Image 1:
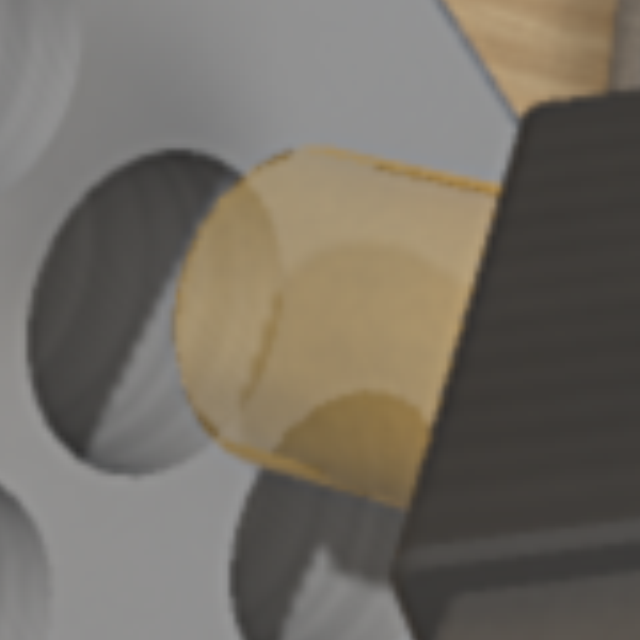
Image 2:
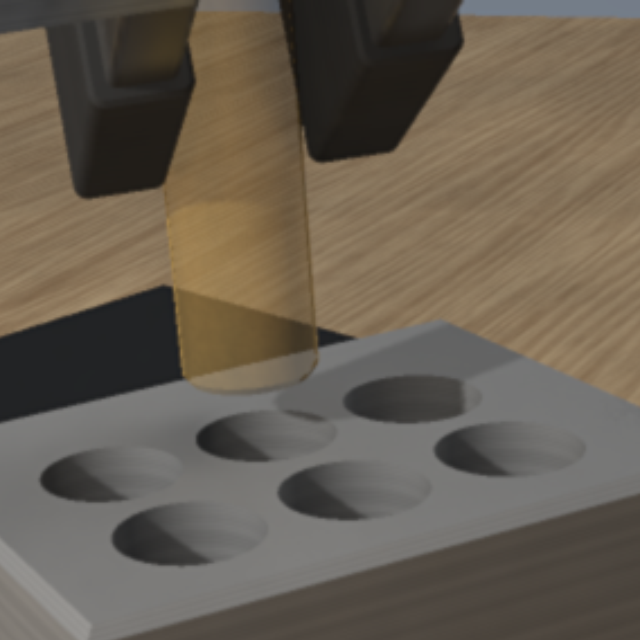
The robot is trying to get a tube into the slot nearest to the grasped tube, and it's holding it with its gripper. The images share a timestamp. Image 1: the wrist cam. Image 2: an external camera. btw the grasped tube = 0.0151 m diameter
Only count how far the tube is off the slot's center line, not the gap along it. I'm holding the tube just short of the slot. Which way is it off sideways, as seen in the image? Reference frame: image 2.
Left.
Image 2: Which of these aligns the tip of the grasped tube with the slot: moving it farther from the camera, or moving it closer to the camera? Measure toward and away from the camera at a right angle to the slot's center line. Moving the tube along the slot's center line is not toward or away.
Closer
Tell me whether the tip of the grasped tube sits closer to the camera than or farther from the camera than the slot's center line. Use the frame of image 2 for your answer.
Farther
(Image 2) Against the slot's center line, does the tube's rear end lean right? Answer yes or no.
No
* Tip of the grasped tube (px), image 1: (286, 303)
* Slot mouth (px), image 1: (159, 313)
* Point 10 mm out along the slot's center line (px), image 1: (315, 360)
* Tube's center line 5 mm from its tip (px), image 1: (365, 324)
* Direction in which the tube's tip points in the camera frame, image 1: [-0.85, -0.20, 0.49]
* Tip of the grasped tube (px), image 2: (250, 373)
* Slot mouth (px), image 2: (265, 435)
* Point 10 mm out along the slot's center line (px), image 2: (261, 349)
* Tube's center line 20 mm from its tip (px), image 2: (235, 197)
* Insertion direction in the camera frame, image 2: [0.10, 0.91, 0.41]
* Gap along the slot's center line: 6.7 mm
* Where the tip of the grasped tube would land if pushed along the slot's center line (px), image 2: (254, 429)
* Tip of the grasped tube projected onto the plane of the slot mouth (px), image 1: (183, 274)
